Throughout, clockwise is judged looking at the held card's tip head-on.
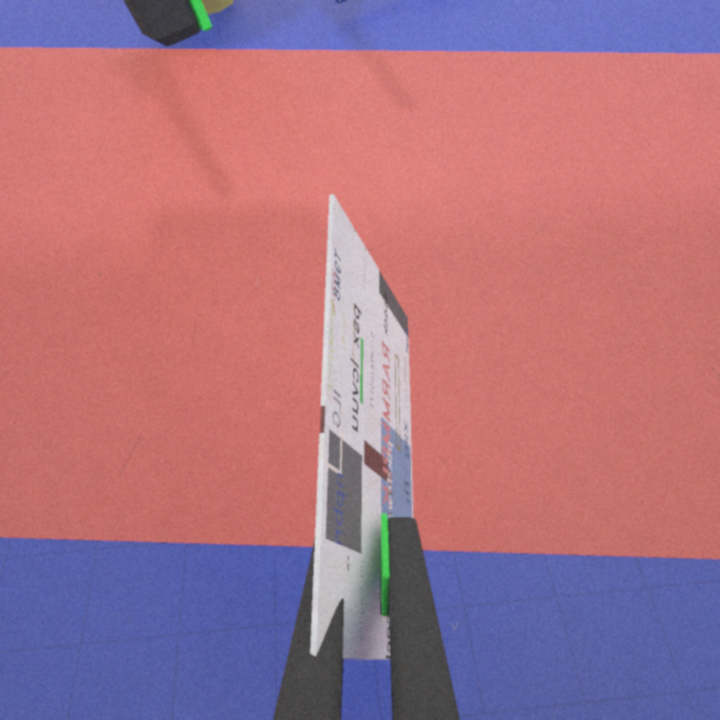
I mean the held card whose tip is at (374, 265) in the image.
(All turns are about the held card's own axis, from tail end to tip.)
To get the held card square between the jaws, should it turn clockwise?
No

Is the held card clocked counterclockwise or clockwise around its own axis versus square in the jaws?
Clockwise
